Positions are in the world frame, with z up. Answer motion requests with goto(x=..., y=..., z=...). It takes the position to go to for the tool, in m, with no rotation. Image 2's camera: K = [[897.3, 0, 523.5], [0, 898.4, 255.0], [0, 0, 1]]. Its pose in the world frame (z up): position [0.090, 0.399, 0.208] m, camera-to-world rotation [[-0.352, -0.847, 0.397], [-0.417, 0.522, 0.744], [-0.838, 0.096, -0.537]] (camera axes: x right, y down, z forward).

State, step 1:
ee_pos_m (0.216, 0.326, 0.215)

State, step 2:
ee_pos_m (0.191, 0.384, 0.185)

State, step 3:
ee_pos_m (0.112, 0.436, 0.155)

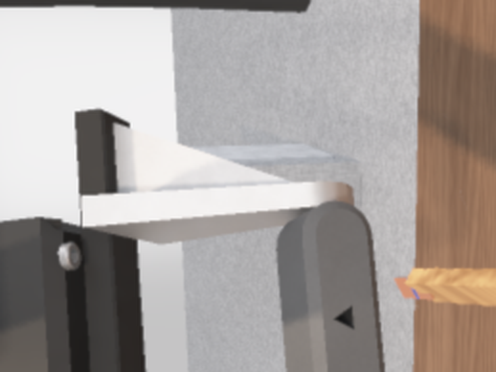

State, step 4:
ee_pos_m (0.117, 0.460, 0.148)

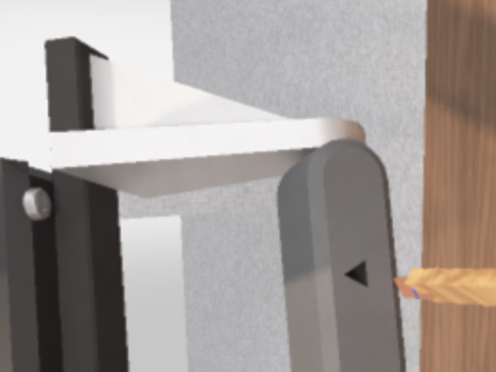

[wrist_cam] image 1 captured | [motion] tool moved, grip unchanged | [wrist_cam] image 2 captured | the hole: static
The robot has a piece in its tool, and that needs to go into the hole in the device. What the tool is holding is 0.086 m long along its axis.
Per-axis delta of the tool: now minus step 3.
(0.005, 0.024, -0.007)
